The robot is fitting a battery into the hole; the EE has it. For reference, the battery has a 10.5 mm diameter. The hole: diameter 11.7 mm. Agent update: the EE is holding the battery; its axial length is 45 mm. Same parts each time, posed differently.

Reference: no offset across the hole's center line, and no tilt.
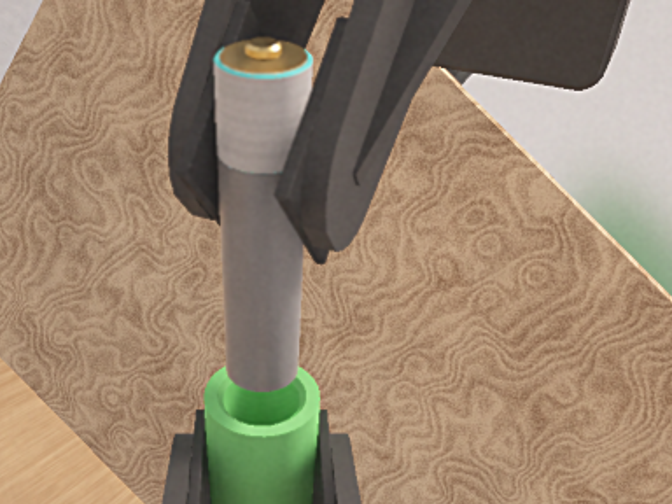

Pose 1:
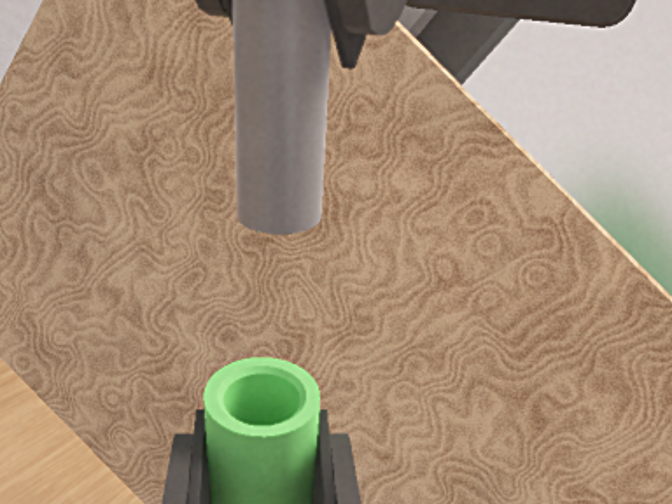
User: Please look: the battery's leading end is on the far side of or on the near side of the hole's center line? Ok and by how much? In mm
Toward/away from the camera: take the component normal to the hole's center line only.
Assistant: far side, 0.5 mm
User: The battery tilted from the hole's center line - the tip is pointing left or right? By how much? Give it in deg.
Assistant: 0 deg
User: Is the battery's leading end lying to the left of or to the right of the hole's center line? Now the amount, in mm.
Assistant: right, 2.0 mm
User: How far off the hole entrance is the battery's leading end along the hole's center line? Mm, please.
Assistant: 29.3 mm

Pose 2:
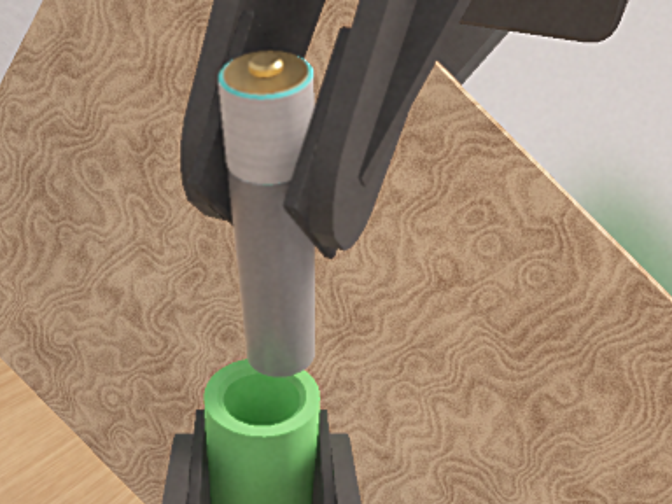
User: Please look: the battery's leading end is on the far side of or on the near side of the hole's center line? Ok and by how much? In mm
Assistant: far side, 6.1 mm
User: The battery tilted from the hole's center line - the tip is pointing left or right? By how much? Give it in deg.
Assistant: right, 3 deg
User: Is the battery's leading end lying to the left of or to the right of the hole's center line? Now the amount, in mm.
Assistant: right, 2.8 mm
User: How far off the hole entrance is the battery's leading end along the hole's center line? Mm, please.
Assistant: 2.9 mm
